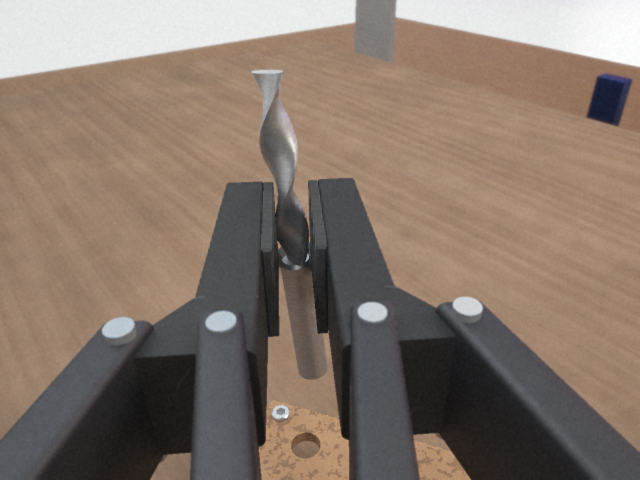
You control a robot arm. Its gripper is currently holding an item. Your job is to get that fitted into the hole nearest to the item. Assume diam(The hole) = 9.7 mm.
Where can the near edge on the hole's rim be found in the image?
[306, 458]
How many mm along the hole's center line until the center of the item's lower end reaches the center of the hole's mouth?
32.5 mm
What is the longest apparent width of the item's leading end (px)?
24 px
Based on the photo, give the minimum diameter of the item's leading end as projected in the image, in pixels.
16 px
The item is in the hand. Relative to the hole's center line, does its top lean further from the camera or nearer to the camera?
further
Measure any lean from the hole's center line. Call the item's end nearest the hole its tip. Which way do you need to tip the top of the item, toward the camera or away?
toward
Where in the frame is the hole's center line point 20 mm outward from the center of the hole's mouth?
[303, 403]
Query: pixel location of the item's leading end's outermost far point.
[313, 363]
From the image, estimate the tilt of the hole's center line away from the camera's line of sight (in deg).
36°
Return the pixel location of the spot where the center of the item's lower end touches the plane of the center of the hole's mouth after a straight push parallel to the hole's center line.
[315, 442]
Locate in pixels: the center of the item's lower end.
[313, 371]
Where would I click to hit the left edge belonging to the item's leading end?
[301, 372]
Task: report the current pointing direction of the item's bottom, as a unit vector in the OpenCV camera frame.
[0.10, 0.88, 0.47]
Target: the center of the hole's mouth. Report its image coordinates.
[305, 445]
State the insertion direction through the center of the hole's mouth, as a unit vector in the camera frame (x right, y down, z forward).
[0.00, 0.84, 0.54]
